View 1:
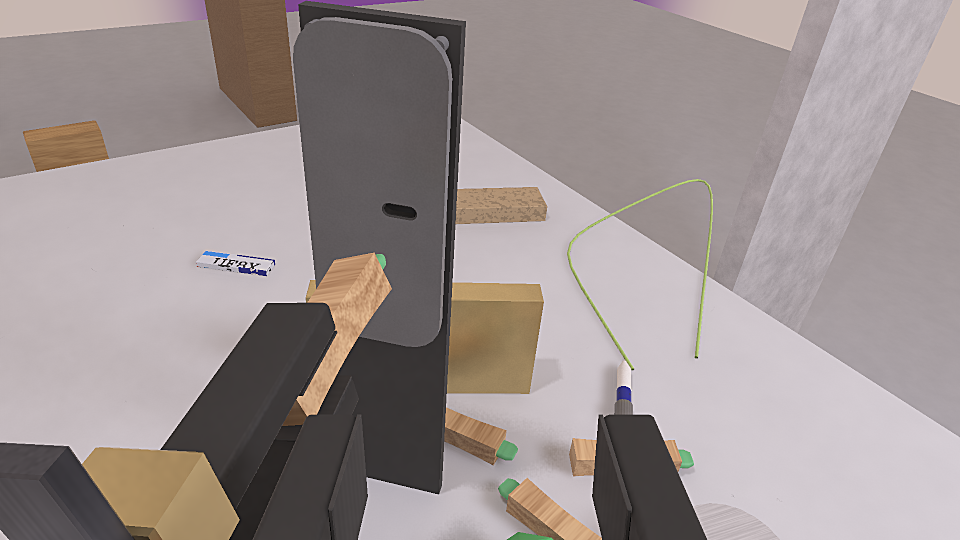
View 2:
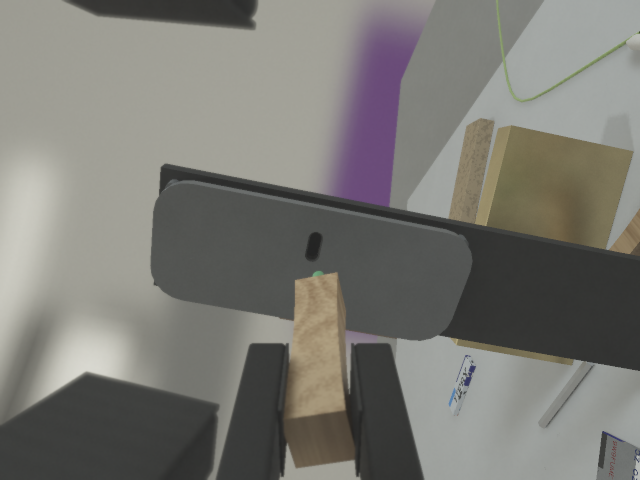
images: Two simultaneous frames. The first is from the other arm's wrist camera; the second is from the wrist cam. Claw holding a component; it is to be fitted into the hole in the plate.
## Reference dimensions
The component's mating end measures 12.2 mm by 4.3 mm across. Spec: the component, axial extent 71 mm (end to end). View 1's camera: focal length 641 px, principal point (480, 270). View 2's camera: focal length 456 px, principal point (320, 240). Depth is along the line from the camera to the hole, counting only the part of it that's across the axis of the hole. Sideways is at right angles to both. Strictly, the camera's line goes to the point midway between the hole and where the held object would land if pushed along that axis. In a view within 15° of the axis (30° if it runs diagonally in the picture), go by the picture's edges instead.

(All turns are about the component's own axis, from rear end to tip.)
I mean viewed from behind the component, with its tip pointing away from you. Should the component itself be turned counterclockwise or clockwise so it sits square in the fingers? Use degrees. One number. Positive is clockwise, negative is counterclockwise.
12

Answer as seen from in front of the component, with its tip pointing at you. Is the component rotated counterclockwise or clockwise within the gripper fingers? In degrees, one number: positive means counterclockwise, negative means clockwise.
-12

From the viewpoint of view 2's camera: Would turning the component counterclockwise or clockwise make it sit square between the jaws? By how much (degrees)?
clockwise, 12°
